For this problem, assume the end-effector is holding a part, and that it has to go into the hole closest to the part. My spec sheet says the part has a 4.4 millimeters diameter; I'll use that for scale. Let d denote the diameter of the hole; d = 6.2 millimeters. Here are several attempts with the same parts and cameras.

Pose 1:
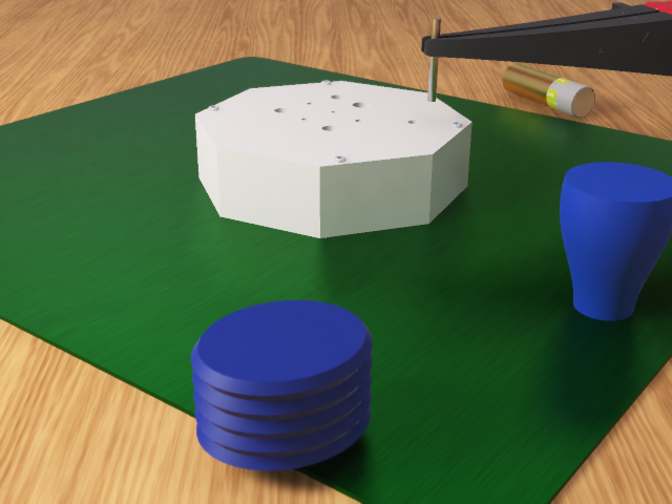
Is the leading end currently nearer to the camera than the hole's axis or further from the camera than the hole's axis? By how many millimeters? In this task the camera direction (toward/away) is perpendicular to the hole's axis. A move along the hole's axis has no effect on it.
further, 1.9 mm
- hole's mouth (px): (413, 122)
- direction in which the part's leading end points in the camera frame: [-0.01, 0.88, 0.47]
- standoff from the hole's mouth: 11.2 mm

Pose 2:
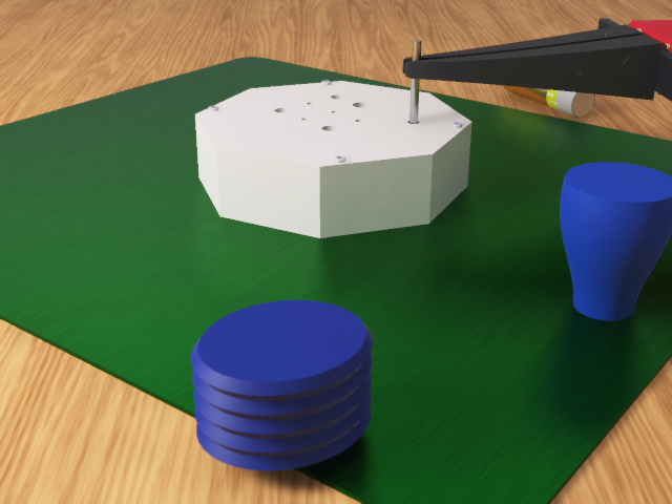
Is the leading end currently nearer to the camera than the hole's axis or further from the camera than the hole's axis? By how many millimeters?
0.0 mm
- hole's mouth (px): (413, 122)
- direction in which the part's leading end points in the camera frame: [0.00, 0.90, 0.43]
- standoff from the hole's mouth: 0.2 mm

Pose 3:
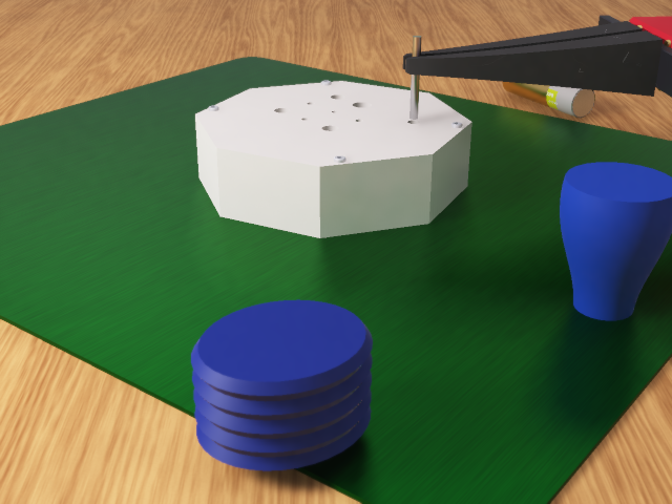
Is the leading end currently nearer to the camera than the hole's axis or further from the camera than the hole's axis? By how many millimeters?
0.0 mm
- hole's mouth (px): (413, 122)
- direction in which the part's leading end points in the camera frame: [0.00, 0.90, 0.43]
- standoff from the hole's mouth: 2.1 mm

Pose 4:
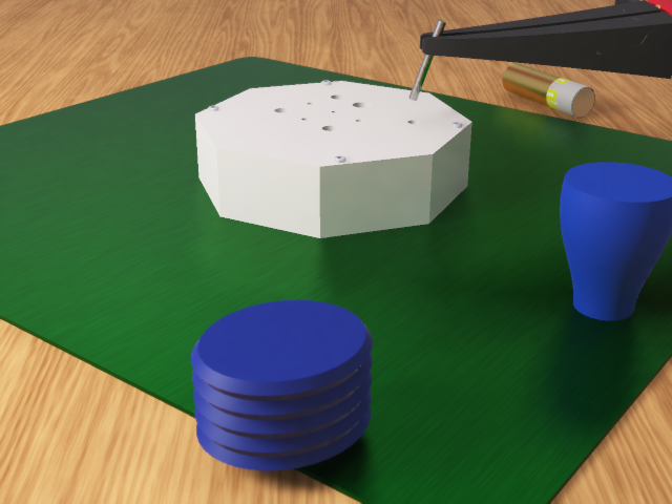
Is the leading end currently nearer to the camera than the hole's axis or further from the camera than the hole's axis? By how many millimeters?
further, 3.3 mm
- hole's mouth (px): (413, 122)
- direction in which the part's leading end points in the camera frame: [-0.31, 0.84, 0.45]
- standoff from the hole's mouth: 11.4 mm

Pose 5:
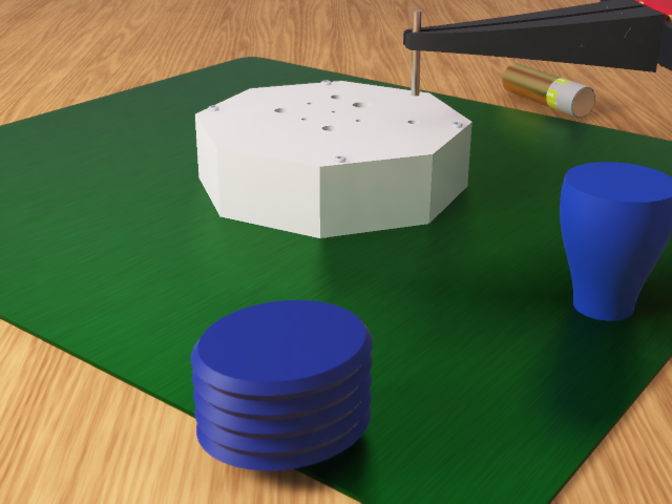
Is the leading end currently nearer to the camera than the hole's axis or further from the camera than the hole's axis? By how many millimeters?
further, 1.5 mm
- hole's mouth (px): (413, 122)
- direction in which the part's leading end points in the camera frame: [0.01, 0.92, 0.40]
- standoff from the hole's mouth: 14.0 mm

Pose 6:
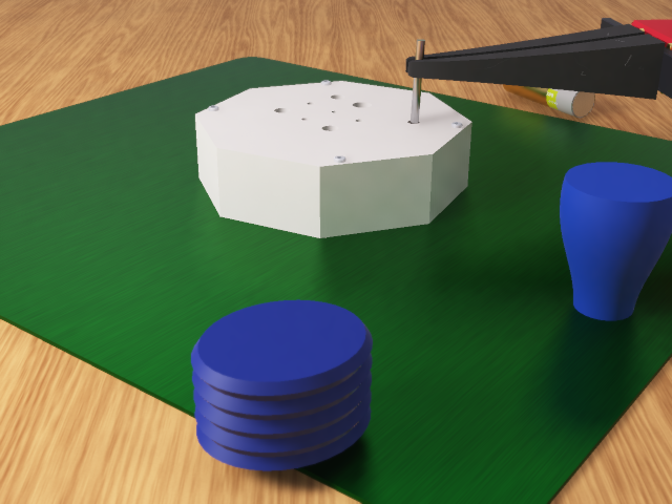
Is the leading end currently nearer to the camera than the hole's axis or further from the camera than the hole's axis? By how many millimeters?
further, 0.2 mm
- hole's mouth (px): (413, 122)
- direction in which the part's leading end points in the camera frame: [-0.04, 0.90, 0.43]
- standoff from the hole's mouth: 0.2 mm
